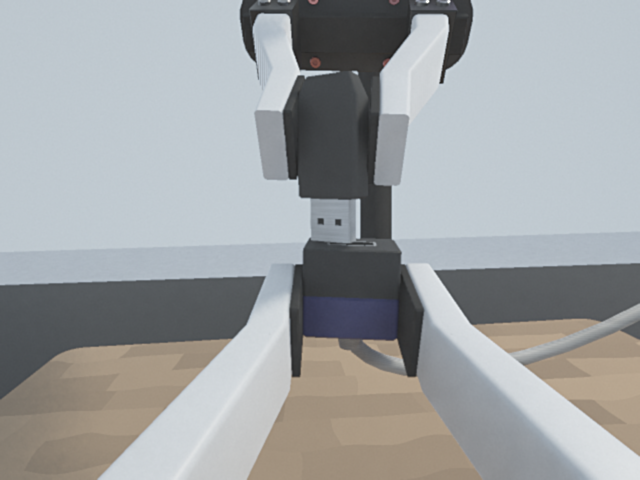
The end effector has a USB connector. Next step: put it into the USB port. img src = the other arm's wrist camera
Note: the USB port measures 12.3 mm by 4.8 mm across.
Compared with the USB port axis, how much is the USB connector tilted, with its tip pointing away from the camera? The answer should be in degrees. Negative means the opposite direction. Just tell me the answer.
0
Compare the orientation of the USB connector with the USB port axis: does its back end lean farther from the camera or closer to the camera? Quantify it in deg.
0 degrees
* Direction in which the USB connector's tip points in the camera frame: [0.01, 0.98, 0.17]
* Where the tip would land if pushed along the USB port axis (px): x=333, y=244
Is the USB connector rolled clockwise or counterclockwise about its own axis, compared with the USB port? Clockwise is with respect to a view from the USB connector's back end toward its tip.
Clockwise
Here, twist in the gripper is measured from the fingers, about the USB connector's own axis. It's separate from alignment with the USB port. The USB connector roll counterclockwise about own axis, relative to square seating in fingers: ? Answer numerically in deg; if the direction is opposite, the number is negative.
-22
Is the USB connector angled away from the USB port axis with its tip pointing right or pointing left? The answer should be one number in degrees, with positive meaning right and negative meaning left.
2
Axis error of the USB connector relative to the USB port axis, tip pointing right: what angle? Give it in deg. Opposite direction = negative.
2
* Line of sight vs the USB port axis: 79 degrees
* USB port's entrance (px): x=351, y=243
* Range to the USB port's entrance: 11.3 cm
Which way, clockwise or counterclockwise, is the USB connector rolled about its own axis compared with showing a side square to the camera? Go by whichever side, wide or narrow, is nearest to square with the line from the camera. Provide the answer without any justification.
Clockwise
